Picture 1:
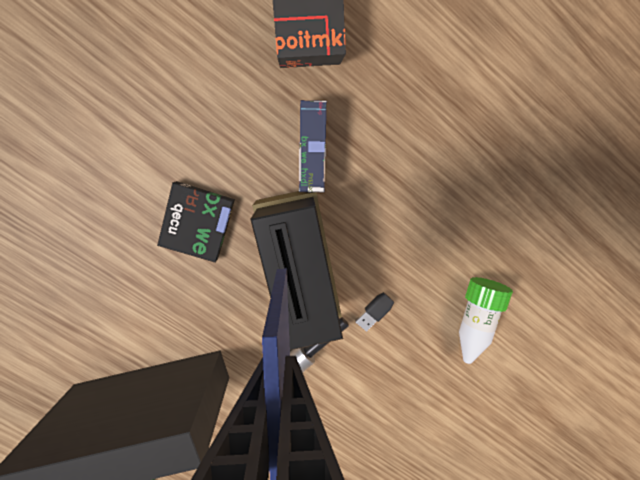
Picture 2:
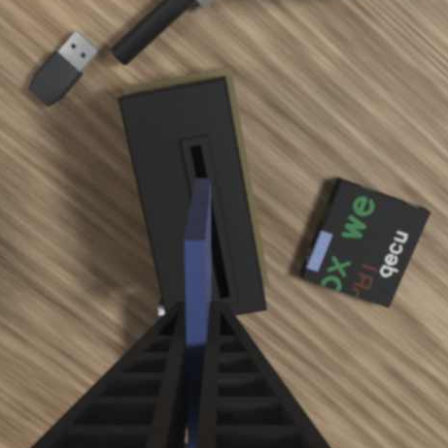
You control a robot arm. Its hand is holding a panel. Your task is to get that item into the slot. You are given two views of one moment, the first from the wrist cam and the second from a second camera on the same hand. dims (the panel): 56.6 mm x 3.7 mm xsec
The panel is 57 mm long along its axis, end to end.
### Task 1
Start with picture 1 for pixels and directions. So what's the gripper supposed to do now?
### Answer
Turn the panel 10 degrees anticlockwise, as seen from its rear end. Then push it straight in.
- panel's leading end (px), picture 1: [284, 336]
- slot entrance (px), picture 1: [289, 275]
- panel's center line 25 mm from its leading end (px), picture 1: [281, 370]
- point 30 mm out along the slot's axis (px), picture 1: [287, 295]
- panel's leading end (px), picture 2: [204, 285]
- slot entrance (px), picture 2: [210, 224]
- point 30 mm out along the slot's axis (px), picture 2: [208, 244]
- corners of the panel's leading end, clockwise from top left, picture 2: [195, 178], [210, 178], [212, 383], [198, 383]
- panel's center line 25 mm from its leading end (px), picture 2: [201, 321]
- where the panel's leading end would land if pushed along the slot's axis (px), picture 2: [210, 224]
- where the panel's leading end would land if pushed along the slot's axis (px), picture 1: [289, 275]
